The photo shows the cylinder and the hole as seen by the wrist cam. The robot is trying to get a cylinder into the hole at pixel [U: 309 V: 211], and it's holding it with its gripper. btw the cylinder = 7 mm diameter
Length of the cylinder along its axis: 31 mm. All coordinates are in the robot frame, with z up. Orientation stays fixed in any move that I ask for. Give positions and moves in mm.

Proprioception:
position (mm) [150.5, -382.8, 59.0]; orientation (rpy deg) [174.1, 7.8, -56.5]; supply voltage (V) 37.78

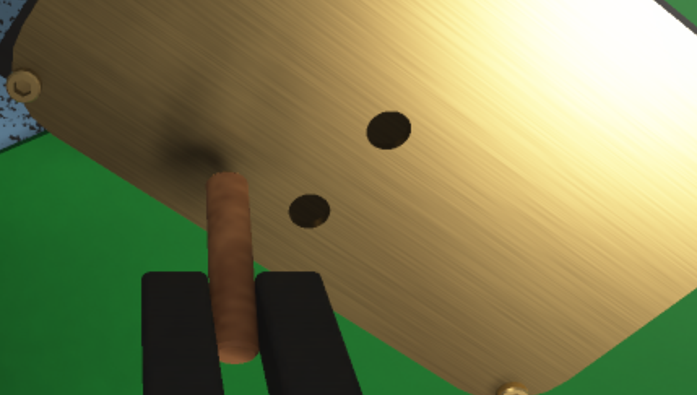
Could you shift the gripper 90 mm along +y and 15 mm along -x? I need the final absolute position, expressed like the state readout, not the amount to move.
[135.5, -292.8, 59.0]
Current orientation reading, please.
[174.1, 7.8, -56.5]
